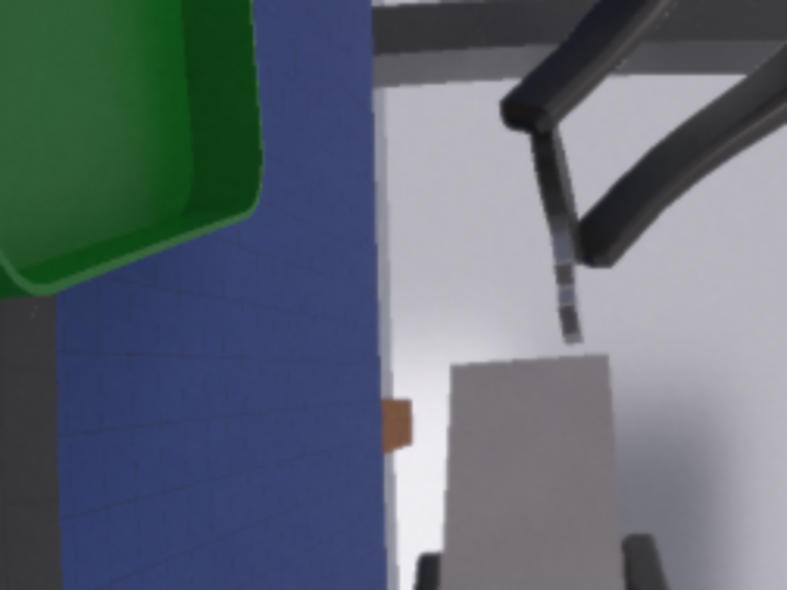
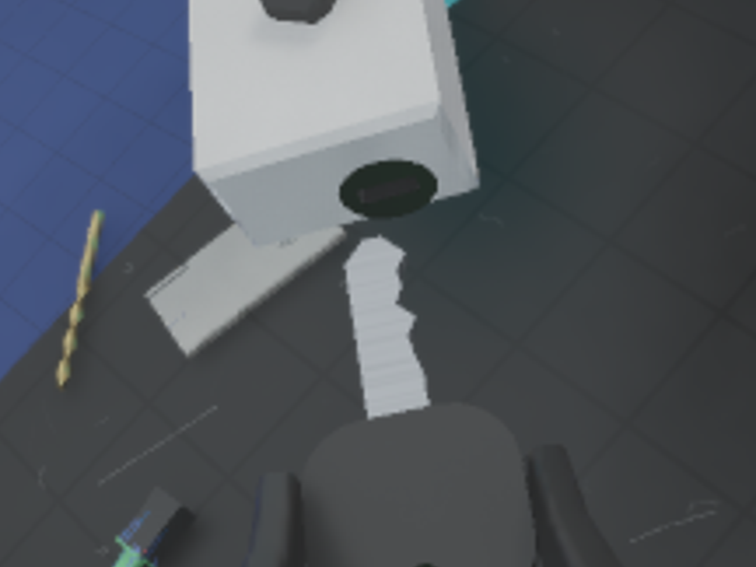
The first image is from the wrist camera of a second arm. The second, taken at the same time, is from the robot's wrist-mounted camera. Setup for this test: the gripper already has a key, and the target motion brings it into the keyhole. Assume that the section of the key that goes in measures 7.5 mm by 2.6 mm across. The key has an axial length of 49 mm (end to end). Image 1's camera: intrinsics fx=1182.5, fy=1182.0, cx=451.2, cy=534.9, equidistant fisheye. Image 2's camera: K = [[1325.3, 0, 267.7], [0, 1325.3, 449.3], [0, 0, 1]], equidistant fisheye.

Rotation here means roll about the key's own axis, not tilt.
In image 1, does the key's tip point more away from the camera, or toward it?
toward

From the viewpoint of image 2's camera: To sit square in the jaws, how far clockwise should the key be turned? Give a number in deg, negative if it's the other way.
7

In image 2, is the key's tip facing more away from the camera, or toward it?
away

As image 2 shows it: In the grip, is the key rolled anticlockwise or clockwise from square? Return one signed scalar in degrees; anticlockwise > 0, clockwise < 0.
7
